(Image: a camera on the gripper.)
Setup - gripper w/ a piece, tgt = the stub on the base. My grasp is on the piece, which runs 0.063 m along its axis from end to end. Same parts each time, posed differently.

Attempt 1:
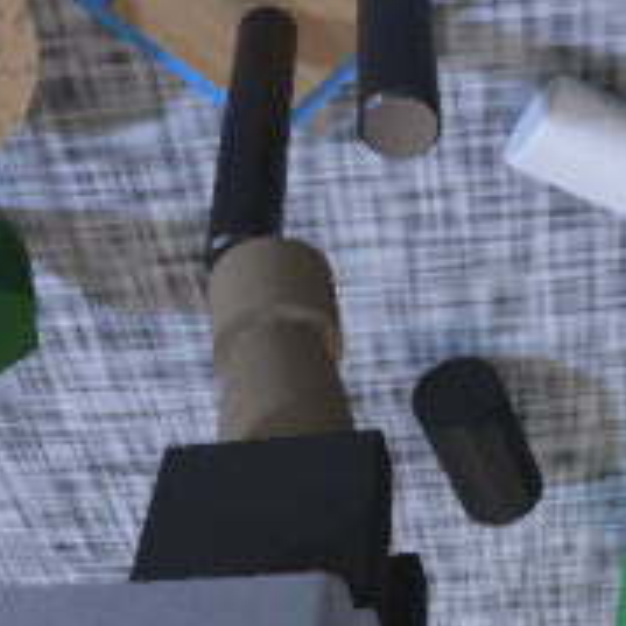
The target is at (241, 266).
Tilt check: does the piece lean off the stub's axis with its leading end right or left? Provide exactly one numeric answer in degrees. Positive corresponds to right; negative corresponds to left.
-6
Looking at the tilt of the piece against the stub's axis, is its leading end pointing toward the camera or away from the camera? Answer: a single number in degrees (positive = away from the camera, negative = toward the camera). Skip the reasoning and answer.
+1
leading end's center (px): (271, 282)

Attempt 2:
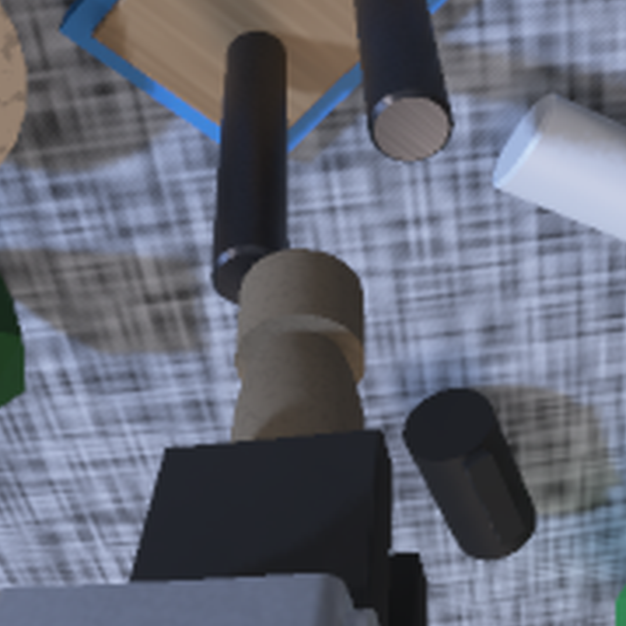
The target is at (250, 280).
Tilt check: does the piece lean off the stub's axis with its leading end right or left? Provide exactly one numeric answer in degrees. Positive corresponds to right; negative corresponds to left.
+2
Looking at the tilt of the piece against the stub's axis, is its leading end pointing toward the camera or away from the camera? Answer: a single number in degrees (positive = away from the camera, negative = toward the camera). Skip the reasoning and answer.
-1
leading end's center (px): (302, 295)

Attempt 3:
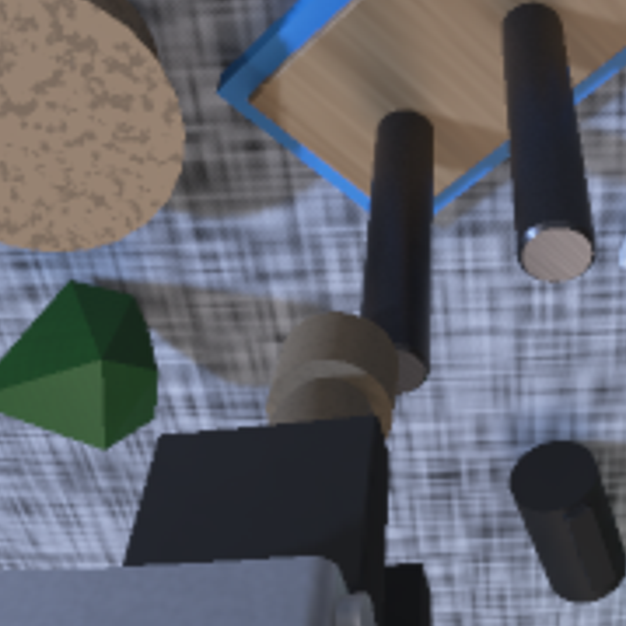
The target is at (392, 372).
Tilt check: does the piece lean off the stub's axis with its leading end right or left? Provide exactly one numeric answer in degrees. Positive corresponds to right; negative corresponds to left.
+3
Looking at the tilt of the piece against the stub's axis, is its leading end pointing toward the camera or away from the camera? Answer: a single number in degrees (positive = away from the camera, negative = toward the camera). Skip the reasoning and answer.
+14
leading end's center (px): (340, 362)

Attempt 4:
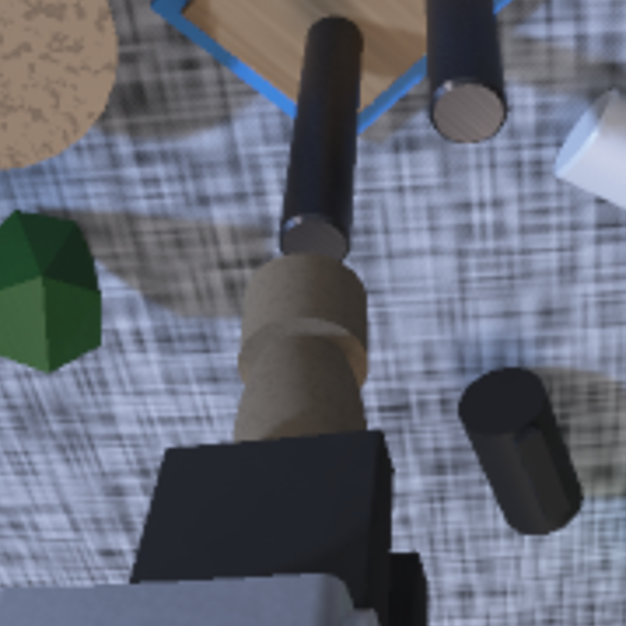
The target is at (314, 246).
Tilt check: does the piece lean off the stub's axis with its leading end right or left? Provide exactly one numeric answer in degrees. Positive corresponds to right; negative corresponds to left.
-2
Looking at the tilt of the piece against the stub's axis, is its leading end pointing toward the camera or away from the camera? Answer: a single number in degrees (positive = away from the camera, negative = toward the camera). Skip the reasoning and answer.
+1
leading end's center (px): (305, 300)

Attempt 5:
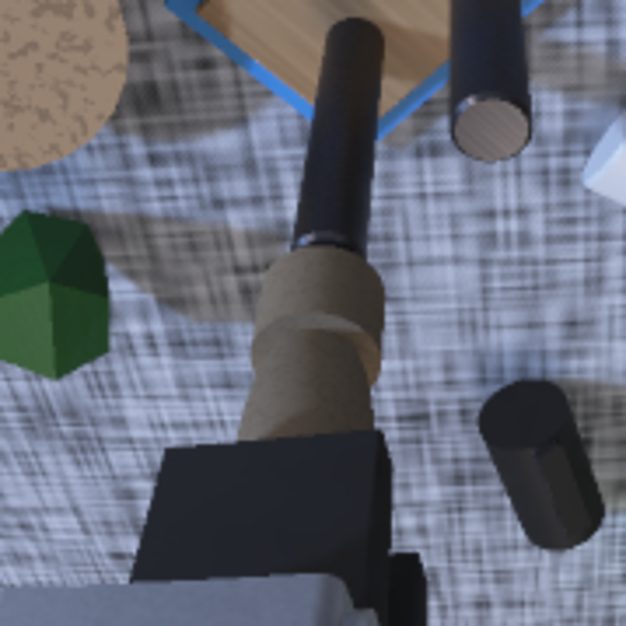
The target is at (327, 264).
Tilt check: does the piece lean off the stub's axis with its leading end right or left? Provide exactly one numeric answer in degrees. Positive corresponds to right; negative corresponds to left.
0
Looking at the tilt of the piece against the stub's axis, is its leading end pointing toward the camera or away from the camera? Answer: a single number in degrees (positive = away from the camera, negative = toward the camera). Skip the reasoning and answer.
0
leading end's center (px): (323, 292)

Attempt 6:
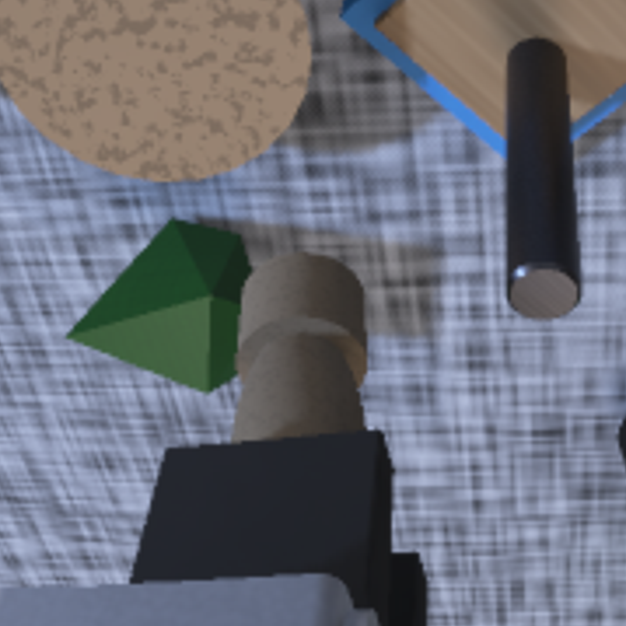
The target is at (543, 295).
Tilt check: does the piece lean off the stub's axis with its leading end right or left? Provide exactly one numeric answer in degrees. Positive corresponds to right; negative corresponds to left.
-6
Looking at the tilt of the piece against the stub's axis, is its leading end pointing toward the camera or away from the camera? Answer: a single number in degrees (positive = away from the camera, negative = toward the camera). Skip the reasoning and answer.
+2
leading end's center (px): (303, 299)
